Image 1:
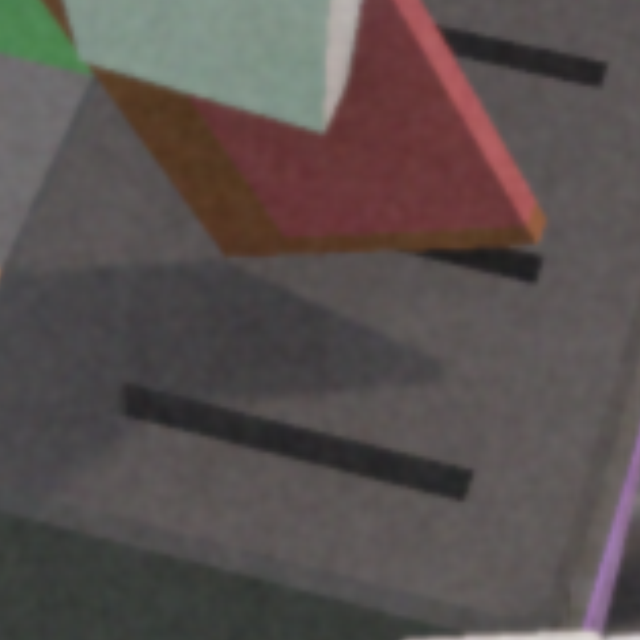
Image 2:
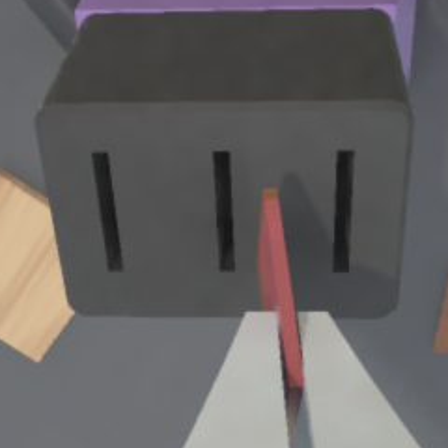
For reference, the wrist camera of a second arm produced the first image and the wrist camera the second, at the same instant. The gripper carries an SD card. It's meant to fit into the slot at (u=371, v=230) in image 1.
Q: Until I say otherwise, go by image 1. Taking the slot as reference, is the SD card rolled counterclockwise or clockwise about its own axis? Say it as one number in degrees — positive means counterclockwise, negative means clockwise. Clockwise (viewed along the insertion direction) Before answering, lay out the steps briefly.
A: Across its leading end, its midline runs from x=231, y=247 to x=543, y=234
Matched to the slot, that would run from x=229, y=253 to x=544, y=227
So it's rolled about 2° clockwise
Answer: -2
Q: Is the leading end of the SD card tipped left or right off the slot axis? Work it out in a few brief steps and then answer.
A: Leading end at x=381, y=241
10 mm back along its center line: x=320, y=146
If it were straight, that would be at x=392, y=135
The difference has a component of 70.5 px left
At about 15.43 px/mm, that's 70.5 / 15.43 = 4.6 mm
Its rear end leans asin(4.6 / 10) = 27° that way, so its leading end points right
Answer: right
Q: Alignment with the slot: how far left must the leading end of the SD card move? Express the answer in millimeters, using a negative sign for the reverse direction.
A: 0.8
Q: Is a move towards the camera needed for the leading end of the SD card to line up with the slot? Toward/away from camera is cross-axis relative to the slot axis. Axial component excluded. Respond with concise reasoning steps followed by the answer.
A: Image 1: leading end at x=381, y=241, slot at x=371, y=230
Image 2: leading end at x=265, y=227, slot at x=224, y=214
Let g be the gap along the axis, d the offset away from image 1's camera, and s the offset to the right in image 1
s ≈ 0.8 mm
In image 1 it looks -0.7 mm out along the axis: 0.68 g + 0.73 d = -0.7
In image 2 it looks 6.9 mm across the axis (right is positive): -0.95 d - 0.32 s = 6.9
Solving: g = 7.1 mm, d = -7.5 mm
Answer: no
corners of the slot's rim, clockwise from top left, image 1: x=211, y=176, x=545, y=255, x=536, y=284, x=199, y=204
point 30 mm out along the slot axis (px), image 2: x=211, y=328
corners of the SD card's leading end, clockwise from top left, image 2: x=262, y=188, x=276, y=186, x=268, y=260, x=256, y=261
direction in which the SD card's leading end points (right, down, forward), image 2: [-0.09, -0.87, 0.48]
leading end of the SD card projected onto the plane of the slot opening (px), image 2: x=266, y=203
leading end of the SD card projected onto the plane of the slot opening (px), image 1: x=374, y=311
